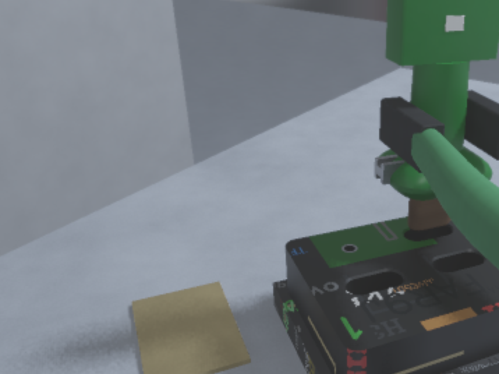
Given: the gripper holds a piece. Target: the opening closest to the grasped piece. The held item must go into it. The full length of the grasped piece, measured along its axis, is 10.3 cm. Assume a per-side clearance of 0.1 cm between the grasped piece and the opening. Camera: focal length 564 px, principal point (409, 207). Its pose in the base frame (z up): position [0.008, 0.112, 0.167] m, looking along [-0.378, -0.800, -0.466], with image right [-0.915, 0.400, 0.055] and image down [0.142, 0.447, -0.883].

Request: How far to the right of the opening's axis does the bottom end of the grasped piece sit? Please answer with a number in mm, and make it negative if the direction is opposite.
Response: 0.0
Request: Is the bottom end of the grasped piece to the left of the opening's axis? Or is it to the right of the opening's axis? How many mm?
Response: 0.0 mm
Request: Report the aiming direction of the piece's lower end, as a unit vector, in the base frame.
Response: [0.00, 0.00, -1.00]
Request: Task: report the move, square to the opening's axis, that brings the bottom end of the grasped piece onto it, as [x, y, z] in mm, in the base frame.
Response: [1.0, 1.8, 0.0]
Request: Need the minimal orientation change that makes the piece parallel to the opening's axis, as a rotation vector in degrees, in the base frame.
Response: [0, 0, 0]
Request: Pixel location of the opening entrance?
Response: (428, 231)
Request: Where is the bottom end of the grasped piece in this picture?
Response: (429, 223)
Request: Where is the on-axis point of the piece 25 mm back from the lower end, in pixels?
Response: (433, 168)
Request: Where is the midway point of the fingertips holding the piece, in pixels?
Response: (427, 114)
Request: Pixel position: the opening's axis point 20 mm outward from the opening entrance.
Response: (431, 187)
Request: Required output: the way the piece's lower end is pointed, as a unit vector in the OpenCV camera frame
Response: [-0.05, 0.88, 0.47]
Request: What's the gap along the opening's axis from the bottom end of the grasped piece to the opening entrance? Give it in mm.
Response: 2.6 mm
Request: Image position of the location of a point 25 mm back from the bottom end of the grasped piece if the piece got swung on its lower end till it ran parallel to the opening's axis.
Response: (433, 168)
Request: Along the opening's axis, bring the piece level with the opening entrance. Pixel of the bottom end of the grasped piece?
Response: (428, 228)
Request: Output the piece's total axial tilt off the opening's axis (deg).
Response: 0
